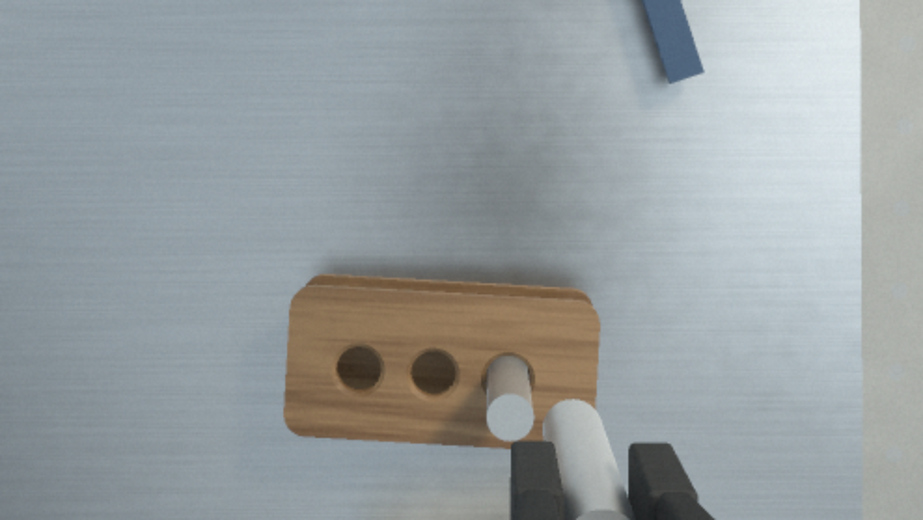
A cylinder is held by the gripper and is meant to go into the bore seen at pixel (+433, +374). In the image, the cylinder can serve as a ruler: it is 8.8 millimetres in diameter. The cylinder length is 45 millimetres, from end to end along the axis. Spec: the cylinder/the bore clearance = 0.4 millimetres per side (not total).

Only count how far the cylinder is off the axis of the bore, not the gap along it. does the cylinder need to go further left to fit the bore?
yes
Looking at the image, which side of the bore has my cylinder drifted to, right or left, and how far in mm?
Right, 24.3 mm
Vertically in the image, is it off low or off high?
High
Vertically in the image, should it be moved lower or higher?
Lower
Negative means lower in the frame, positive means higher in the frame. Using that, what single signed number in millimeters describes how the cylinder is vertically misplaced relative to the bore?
+9.5 mm
